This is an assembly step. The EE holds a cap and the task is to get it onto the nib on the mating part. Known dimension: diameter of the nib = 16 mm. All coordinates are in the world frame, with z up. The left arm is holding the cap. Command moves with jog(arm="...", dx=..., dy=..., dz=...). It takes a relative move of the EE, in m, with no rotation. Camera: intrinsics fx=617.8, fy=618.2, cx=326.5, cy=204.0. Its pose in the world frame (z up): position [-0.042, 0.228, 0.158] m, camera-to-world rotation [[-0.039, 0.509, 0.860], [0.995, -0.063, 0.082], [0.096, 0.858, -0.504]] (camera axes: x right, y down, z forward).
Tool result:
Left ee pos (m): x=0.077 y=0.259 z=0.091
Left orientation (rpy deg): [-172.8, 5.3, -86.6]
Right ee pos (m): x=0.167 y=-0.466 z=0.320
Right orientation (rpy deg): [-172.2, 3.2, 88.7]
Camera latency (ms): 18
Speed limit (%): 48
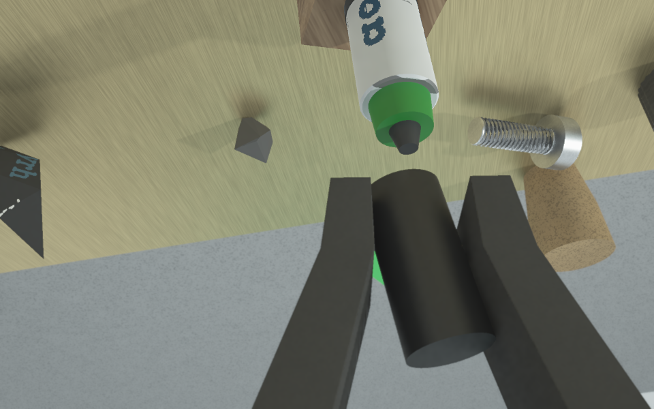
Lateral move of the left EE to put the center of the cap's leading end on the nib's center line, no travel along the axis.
jog(arm="left", dx=0.001, dy=0.004, dz=0.000)

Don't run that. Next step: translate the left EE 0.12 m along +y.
jog(arm="left", dx=0.000, dy=0.120, dz=0.000)
